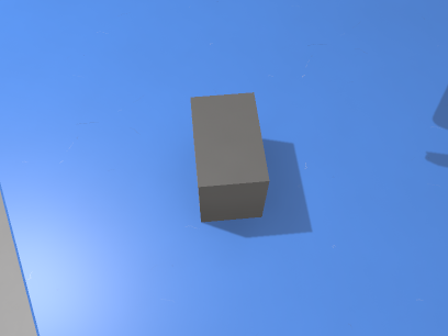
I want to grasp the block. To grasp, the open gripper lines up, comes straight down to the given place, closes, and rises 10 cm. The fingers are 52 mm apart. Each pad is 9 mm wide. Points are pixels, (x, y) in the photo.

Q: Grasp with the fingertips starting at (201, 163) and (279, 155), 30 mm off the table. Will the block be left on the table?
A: Yes
